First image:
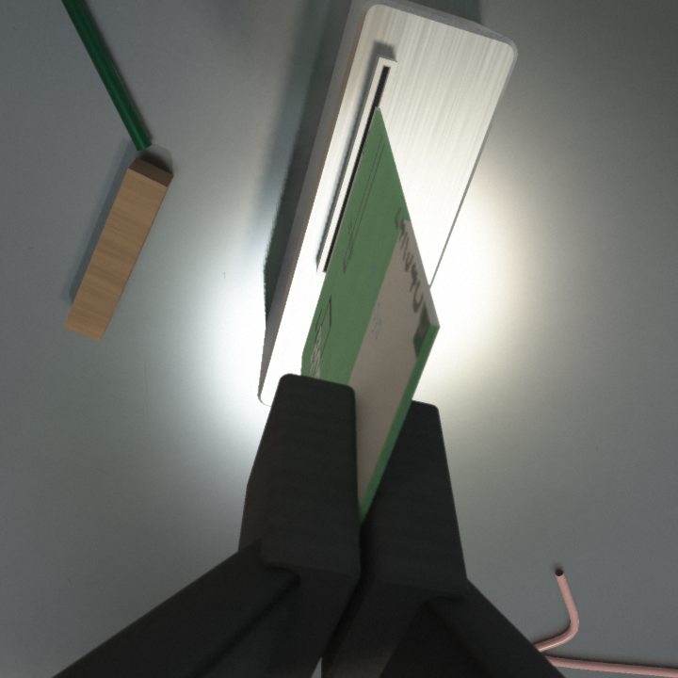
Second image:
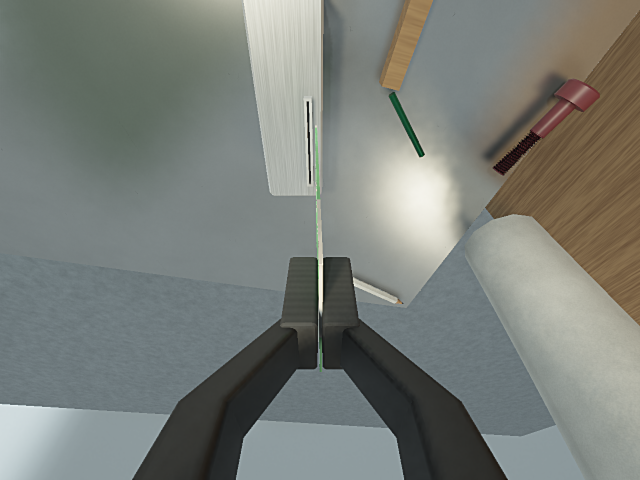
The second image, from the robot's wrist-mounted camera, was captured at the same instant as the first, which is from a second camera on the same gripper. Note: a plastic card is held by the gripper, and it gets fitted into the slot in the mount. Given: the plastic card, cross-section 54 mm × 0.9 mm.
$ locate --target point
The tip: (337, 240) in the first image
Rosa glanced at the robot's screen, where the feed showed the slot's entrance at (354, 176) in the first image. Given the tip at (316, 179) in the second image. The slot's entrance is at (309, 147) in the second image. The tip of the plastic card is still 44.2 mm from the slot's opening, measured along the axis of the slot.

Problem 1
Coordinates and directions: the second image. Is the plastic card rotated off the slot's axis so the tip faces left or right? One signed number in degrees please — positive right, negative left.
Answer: -1.3
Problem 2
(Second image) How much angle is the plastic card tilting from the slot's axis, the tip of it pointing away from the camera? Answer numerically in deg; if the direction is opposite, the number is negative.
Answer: 0.8
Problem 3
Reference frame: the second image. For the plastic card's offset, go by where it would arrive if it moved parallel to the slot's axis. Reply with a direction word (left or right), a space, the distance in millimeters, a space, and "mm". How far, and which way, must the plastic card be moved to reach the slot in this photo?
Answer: left 5.2 mm
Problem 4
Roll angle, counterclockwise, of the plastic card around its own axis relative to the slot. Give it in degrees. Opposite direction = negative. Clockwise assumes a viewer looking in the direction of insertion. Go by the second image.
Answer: 0.0
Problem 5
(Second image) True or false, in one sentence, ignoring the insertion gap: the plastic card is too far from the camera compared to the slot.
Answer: False, it is not too far from the camera.
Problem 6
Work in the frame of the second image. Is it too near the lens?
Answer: Yes
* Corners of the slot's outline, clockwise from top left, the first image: (382, 70), (388, 71), (329, 269), (324, 268)
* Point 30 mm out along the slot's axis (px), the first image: (361, 215)
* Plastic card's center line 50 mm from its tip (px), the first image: (339, 370)
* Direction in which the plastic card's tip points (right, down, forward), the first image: [-0.01, -0.48, 0.88]
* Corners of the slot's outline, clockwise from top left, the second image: (306, 103), (308, 103), (311, 183), (309, 183)
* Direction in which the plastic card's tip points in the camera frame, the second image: [-0.02, -0.66, 0.75]
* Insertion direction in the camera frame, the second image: [0.00, -0.67, 0.74]
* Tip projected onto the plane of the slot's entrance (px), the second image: (317, 144)
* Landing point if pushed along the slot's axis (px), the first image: (332, 178)
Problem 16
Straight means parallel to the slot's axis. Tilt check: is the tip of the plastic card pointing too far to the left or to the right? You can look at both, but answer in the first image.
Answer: right
